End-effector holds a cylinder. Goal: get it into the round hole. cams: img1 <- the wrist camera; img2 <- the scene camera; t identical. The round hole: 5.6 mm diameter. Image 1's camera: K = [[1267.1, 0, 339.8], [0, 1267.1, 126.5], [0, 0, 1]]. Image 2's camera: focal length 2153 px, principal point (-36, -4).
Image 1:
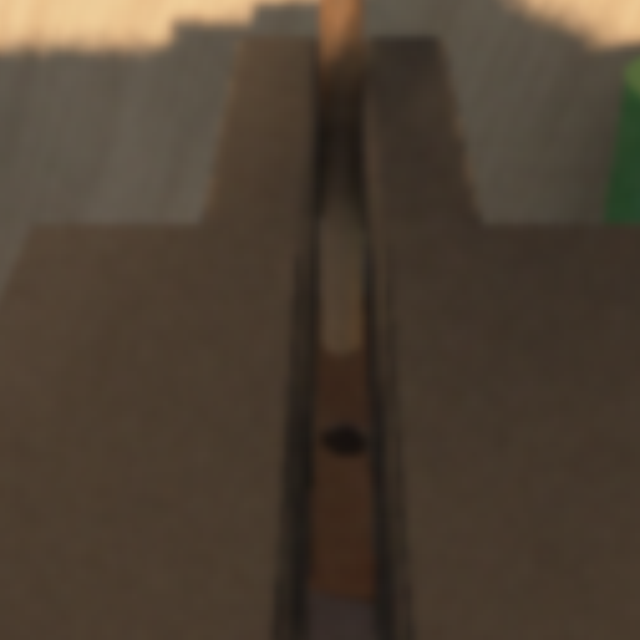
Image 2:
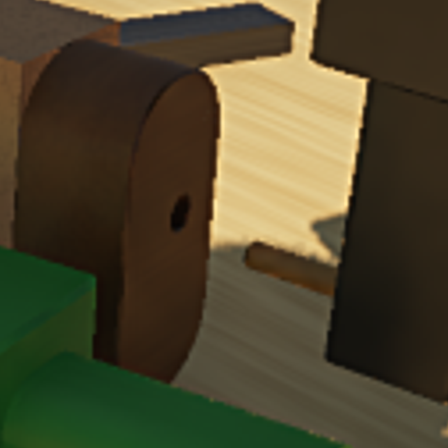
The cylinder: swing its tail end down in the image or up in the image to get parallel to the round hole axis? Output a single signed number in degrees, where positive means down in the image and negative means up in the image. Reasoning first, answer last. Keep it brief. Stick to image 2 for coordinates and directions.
Tip at (248, 252)
10 mm back along its center line: (309, 273)
If it were straight, that would be at (307, 271)
The difference has a component of 1.4 px down in the image
At about 6.7 px/mm, that's 1.4 / 6.7 = 0.2 mm
Its tail end leans asin(0.2 / 10) = 1° that way, so its tip points up in the image
Final answer: -1
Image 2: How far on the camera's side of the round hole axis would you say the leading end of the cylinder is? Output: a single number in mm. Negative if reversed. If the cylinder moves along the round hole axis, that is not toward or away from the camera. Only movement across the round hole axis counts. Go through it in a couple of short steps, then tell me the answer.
Image 2: tip at (248, 252), round hole at (181, 213)
Image 1: tip at (341, 345), round hole at (345, 439)
Let g be the gap along the axis, d the offset away from image 2's camera, and s the offset downward in image 2
s ≈ 2.6 mm
In image 2 it looks 11.4 mm out along the axis: 0.9 g + 0.44 d = 11.4
In image 1 it looks -1.8 mm across the axis (right is positive): -0.9 d + 0.44 s = -1.8
Solving: g = 11.1 mm, d = 3.3 mm
Final answer: -3.3
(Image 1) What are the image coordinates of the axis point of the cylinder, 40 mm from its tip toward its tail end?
(341, 31)
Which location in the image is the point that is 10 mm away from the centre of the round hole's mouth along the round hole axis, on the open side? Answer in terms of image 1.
(353, 375)
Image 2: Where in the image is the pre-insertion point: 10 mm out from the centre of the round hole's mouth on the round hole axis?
(238, 231)
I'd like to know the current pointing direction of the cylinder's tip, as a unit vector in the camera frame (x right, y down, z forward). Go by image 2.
[-0.85, -0.26, 0.45]
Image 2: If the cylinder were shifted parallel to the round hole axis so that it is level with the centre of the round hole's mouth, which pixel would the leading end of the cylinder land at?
(184, 232)
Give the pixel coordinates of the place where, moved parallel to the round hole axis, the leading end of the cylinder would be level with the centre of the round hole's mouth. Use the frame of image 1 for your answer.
(333, 416)
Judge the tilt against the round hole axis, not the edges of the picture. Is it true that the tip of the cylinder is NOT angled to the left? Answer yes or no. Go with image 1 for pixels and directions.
yes
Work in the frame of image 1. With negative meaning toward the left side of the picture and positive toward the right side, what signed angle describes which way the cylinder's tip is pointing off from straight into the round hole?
+5°
